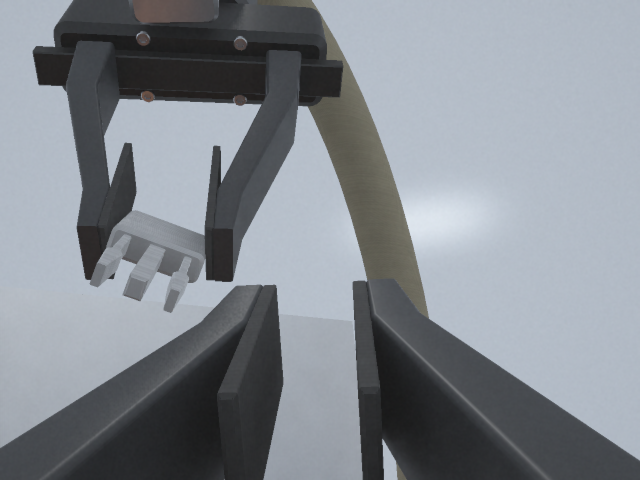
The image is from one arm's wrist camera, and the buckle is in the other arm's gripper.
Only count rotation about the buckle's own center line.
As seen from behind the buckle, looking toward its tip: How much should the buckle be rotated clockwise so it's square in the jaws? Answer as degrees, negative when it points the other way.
+20
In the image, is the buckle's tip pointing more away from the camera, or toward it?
toward
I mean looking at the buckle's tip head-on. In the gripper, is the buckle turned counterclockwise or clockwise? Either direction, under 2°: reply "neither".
clockwise
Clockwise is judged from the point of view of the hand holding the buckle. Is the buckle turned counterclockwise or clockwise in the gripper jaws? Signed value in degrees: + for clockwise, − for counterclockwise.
-20
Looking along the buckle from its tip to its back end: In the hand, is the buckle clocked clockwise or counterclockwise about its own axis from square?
clockwise
